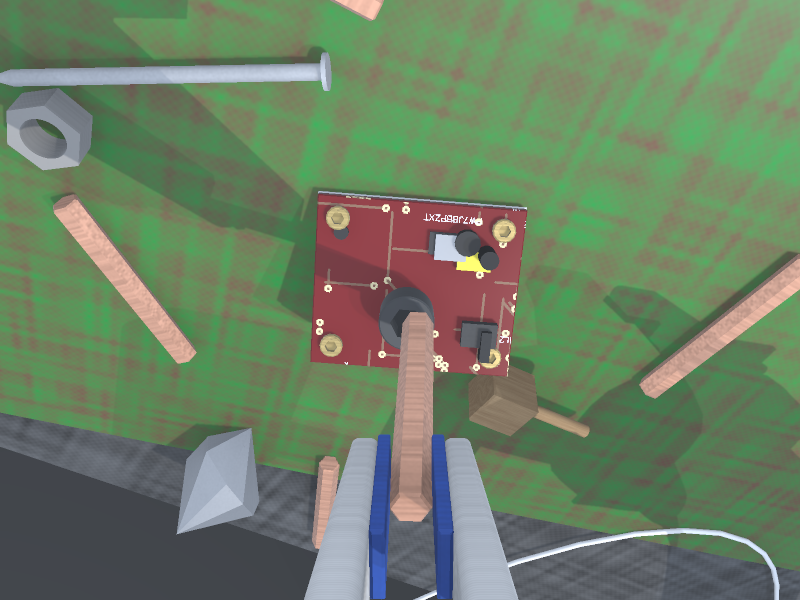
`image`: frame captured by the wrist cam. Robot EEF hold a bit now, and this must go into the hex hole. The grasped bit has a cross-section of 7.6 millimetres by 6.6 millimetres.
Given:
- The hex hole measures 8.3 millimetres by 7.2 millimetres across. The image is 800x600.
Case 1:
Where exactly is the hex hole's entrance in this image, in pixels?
(406, 323)
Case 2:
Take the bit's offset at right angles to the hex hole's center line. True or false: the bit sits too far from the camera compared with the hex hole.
False
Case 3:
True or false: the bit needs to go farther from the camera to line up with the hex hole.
True
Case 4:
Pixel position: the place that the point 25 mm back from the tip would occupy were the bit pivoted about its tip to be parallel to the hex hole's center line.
(419, 356)
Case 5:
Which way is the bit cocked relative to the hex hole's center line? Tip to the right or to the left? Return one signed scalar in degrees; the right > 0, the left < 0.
2
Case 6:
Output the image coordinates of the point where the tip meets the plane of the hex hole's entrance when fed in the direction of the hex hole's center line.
(418, 320)
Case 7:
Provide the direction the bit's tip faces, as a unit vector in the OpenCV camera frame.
[0.03, -0.49, 0.87]
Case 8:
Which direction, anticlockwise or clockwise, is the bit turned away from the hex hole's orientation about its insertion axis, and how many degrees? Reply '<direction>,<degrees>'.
anticlockwise,5
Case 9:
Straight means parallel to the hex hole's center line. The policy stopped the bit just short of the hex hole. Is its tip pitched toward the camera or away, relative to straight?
Its tip is pitched toward the camera.
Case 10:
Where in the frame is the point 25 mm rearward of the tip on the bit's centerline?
(415, 382)
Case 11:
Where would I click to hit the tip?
(418, 322)
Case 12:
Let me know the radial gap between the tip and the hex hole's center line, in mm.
3.0
